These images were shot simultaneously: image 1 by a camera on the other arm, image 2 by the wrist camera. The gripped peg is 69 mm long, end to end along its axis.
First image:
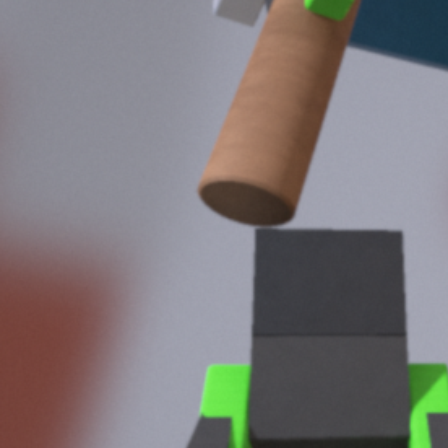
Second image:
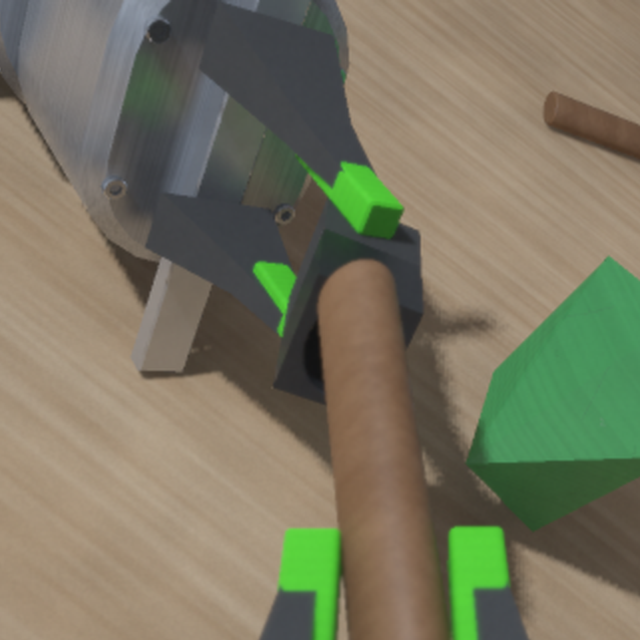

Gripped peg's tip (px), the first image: (245, 204)
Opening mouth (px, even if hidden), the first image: (330, 256)
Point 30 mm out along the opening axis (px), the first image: (329, 106)
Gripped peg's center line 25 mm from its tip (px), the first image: (281, 103)
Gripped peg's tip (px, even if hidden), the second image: (356, 297)
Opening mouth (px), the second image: (347, 351)
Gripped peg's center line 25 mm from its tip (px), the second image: (372, 421)
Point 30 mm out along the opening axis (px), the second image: (339, 456)
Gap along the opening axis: 7.6 mm
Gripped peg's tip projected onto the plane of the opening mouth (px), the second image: (358, 275)
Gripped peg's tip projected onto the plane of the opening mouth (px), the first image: (244, 246)
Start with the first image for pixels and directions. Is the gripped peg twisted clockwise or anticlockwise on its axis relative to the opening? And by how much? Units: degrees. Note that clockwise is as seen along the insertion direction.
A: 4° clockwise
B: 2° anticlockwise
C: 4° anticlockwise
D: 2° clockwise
C
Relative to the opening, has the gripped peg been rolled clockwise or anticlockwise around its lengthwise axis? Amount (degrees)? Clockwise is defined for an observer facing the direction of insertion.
4° anticlockwise
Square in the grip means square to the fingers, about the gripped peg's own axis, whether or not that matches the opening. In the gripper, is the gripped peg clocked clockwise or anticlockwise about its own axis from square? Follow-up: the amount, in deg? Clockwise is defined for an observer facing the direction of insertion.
19° clockwise
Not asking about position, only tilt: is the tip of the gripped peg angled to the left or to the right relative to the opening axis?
Left
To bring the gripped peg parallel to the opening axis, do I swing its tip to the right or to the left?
Right
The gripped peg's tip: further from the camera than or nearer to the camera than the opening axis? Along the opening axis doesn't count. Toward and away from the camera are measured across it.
Nearer
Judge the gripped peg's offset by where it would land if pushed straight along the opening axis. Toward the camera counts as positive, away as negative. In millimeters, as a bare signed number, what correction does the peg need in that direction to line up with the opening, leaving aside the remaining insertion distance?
-2.4
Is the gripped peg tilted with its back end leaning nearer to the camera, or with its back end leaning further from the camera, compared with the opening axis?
Further
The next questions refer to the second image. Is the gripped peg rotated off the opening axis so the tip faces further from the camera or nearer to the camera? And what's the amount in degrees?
15° nearer
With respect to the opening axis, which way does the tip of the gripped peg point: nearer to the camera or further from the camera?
Nearer
